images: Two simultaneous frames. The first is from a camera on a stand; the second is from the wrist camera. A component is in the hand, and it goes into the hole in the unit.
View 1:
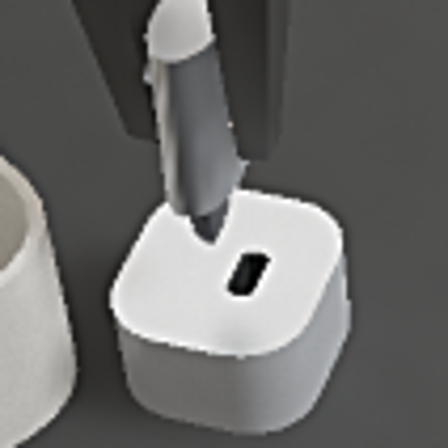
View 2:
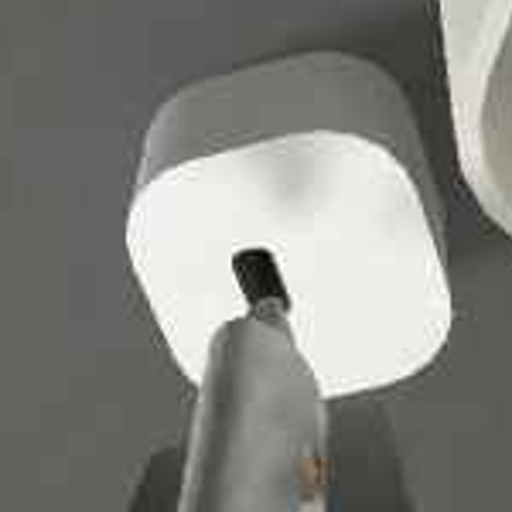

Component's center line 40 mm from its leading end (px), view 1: (194, 56)
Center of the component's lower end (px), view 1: (213, 232)

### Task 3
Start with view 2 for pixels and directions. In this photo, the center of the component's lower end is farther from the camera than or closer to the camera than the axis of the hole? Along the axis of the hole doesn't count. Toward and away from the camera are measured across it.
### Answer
Closer

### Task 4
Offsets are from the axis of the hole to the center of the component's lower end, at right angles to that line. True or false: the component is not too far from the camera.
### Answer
True
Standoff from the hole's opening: 12.8 mm
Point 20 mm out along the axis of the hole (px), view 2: (253, 386)
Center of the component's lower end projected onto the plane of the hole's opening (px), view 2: (280, 254)
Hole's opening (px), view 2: (262, 284)
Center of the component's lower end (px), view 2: (275, 316)

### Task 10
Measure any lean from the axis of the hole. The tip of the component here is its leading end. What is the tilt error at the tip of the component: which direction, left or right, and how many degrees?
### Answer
Right, 1.6°
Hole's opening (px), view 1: (247, 273)

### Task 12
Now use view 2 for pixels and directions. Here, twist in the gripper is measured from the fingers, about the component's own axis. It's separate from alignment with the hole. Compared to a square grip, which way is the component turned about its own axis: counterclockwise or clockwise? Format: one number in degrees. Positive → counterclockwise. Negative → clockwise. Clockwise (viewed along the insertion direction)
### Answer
+0.1
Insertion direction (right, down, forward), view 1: [0.02, 0.70, 0.72]
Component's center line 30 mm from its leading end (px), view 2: (253, 500)
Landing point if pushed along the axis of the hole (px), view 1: (221, 284)

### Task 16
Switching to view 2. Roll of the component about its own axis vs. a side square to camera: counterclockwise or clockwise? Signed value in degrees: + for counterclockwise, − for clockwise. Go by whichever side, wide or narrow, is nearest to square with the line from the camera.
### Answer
+23.6
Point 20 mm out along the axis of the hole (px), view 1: (236, 192)

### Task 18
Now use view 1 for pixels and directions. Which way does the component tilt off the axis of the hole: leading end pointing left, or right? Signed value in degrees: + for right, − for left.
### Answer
-1.7
